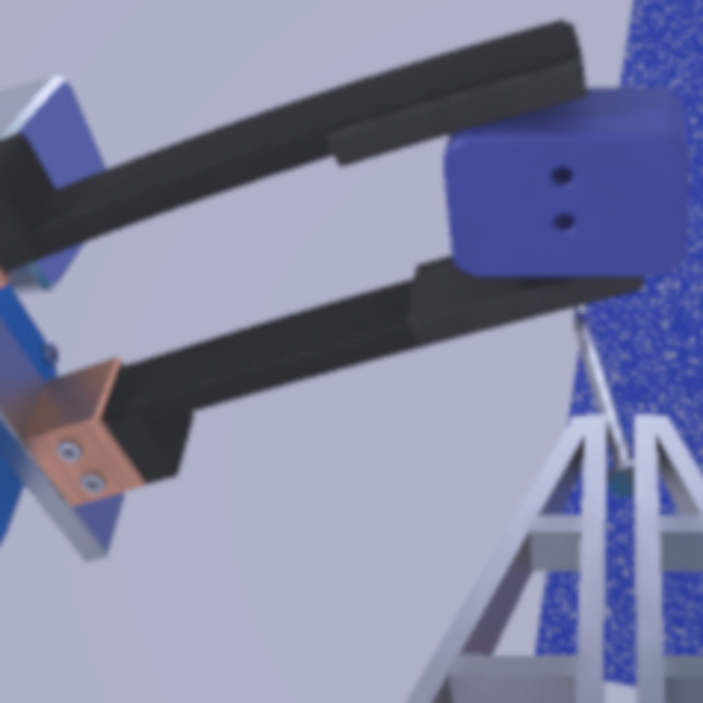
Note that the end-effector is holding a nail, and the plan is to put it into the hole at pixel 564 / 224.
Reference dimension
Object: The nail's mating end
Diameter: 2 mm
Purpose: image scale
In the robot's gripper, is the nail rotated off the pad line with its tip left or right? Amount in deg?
12° left

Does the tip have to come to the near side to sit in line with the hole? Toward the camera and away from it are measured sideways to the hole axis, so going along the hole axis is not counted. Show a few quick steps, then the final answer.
Tip at (576, 307), hole at (564, 224)
Gap along the axis ≈ 23.7 mm
Pushed straight in, it lands at (581, 208)
Its miss has a component of 16.7 px to the near side
Scale that way ≈ 6.08 px/mm
Offset = 16.7 / 6.08 = 2.7 mm
So: no

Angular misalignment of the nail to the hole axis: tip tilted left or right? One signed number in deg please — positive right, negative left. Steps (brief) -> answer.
Tip at (576, 307)
30 mm back along its center line: (628, 476)
If it were straight, that would be at (567, 479)
The difference has a component of 60.1 px right
At about 9.7 px/mm, that's 60.1 / 9.7 = 6.2 mm
Its back end leans asin(6.2 / 30) = 12° that way, so its tip points left
So: -12

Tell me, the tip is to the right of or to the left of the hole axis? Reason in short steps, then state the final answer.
Tip at (576, 307), hole at (564, 224)
Gap along the axis ≈ 23.7 mm
Pushed straight in, it lands at (581, 208)
Its miss has a component of 15.9 px right
Scale that way ≈ 7.17 px/mm
Offset = 15.9 / 7.17 = 2.2 mm
So: right

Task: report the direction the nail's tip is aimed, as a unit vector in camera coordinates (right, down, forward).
[-0.21, -0.69, 0.70]
